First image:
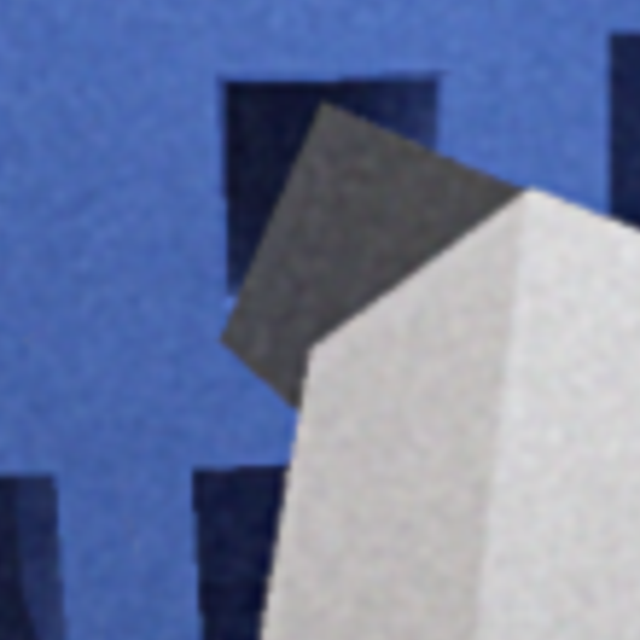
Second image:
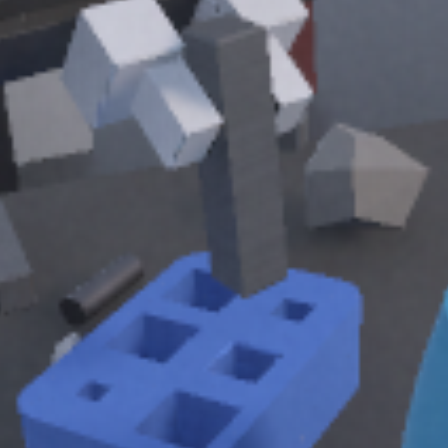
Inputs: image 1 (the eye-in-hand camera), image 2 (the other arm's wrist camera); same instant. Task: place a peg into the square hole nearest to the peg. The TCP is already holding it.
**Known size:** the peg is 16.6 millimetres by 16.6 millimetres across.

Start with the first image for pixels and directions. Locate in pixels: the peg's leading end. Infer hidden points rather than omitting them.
[378, 264]
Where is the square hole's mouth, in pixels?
[336, 189]
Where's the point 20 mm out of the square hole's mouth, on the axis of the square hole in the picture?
[413, 251]
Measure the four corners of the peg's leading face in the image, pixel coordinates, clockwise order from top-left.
[325, 122], [514, 203], [431, 397], [237, 325]
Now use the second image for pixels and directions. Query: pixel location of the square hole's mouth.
[244, 361]
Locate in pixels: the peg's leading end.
[249, 280]
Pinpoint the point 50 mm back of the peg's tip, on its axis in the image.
[234, 129]
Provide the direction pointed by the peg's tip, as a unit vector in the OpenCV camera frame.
[0.15, 0.80, 0.58]
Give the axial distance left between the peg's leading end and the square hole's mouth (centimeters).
2.68 cm
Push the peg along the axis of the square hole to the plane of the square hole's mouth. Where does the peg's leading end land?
[253, 355]
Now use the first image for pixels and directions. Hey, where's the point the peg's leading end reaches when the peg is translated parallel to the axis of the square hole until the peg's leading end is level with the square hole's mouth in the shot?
[279, 177]
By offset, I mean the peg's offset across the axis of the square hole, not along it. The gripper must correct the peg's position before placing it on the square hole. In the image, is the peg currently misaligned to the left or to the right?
To the left
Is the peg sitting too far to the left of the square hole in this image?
Yes
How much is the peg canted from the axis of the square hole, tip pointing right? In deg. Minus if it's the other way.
-5
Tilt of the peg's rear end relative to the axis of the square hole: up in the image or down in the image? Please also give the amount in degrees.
0°
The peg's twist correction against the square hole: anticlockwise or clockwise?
The twist correction is anticlockwise.
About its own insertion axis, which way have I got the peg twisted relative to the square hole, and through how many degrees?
Clockwise, through 25 degrees.
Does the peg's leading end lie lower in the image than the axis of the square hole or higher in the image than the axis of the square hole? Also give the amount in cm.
Higher, 0.11 cm
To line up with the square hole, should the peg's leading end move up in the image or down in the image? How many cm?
Down, 0.11 cm
